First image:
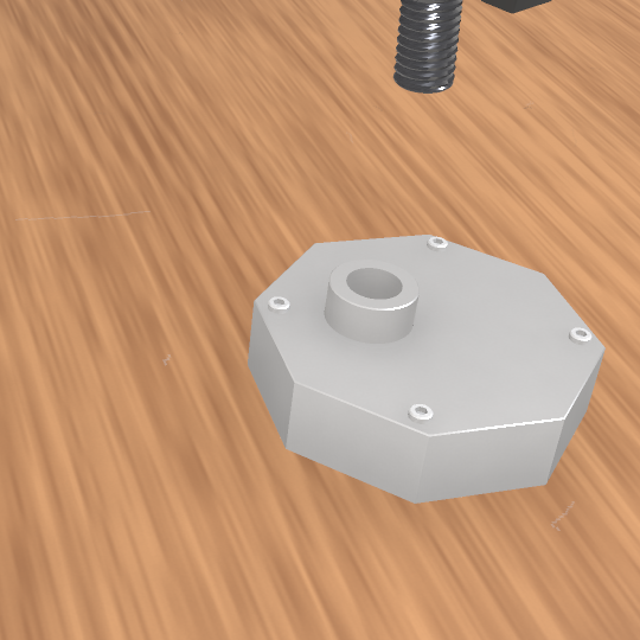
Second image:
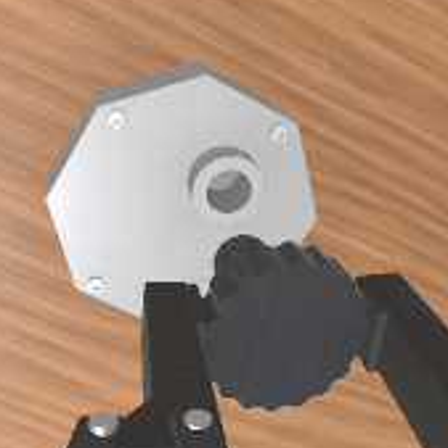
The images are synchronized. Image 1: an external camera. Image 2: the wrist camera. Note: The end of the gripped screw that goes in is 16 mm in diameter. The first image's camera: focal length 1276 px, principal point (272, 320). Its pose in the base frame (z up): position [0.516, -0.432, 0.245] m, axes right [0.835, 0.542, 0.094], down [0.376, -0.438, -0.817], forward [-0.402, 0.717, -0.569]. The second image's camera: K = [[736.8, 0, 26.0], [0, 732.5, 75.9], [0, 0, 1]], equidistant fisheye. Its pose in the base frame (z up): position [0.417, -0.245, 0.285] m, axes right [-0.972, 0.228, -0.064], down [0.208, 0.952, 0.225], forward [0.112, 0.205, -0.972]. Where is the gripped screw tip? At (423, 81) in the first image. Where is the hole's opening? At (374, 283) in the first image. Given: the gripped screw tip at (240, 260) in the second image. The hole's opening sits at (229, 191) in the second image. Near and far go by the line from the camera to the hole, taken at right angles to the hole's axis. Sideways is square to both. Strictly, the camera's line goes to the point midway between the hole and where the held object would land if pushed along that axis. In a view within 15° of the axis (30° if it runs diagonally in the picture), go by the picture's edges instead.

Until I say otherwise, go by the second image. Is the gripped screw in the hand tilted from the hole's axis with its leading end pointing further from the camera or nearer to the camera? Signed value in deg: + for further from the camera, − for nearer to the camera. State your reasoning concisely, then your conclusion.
Leading end at (240, 260)
30 mm back along its center line: (271, 311)
If it were straight, that would be at (265, 318)
The difference has a component of 2.9 px nearer to the camera
At about 3.43 px/mm, that's 2.9 / 3.43 = 0.8 mm
Its back end leans asin(0.8 / 30) = 2° that way, so its leading end points further from the camera
Answer: 2

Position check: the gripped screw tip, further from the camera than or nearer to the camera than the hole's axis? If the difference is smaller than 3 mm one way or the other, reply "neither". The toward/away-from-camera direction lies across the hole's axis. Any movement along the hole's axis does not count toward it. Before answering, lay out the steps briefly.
The second image: leading end at (240, 260), hole at (229, 191)
The first image: leading end at (423, 81), hole at (374, 283)
Let g be the gap along the axis, d the offset away from the second image's camera, and s the offset to the right in the second image
s ≈ -6.0 mm
In the second image it looks 18.0 mm out along the axis: 0.42 g + 0.91 d + 0.02 s = 18.0
In the first image it looks 53.7 mm out along the axis: 0.84 g + 0.53 d + 0.08 s = 53.7
Solving: g = 73.3 mm, d = -13.9 mm
Answer: Nearer

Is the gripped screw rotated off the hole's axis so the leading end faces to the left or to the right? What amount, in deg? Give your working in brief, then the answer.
Leading end at (240, 260)
30 mm back along its center line: (271, 311)
If it were straight, that would be at (265, 318)
The difference has a component of 7.9 px to the right
At about 4.31 px/mm, that's 7.9 / 4.31 = 1.8 mm
Its back end leans asin(1.8 / 30) = 3° that way, so its leading end points to the left
Answer: Left, 3 deg
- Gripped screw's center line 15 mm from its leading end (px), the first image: (429, 26)
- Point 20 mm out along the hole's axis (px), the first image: (383, 226)
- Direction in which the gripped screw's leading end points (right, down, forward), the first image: [-0.03, 0.82, 0.58]
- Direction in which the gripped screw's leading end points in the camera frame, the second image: [0.02, -0.17, 0.98]
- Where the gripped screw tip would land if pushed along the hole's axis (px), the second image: (198, 167)
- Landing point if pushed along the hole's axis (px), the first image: (383, 312)

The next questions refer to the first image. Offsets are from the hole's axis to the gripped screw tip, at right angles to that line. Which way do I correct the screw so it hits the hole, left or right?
left

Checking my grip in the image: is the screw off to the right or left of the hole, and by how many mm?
Right, 4.0 mm
